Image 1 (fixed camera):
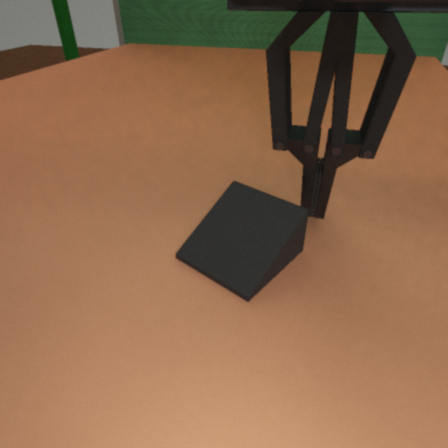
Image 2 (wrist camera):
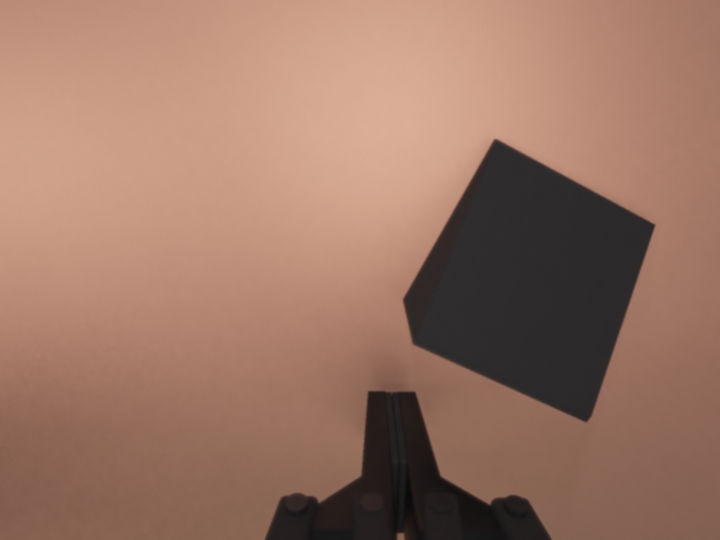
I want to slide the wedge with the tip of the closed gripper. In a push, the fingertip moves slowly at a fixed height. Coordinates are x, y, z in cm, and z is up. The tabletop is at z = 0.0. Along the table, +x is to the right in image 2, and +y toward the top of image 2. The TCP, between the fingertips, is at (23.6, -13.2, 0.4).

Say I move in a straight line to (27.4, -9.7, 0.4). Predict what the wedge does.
It slides, and turns counterclockwise by about 25° (seen from above).

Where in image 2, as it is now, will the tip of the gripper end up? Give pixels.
(534, 317)

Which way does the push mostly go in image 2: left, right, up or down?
right

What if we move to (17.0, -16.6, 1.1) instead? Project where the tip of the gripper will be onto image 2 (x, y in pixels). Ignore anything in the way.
(176, 528)

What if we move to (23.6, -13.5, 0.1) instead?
(389, 425)
